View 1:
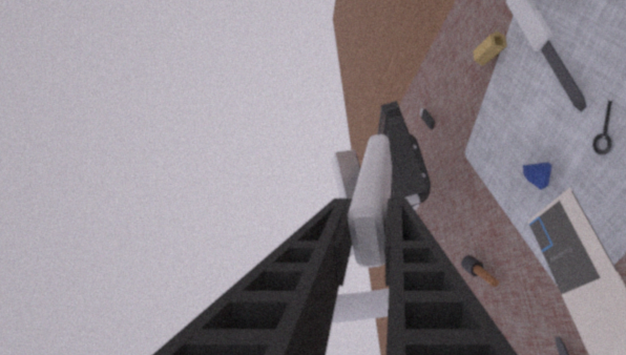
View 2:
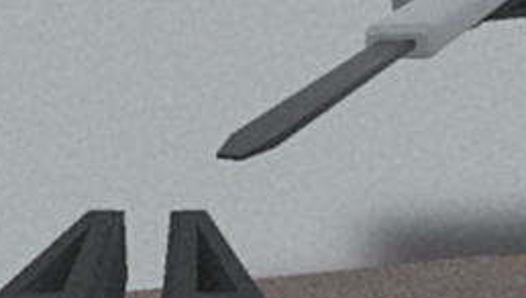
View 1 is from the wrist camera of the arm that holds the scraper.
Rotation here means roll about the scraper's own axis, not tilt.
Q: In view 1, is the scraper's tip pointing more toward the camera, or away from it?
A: away
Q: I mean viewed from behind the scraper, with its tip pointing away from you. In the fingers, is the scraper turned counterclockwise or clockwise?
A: counterclockwise
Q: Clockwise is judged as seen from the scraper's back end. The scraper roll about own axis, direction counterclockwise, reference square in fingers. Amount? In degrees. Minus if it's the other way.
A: 6
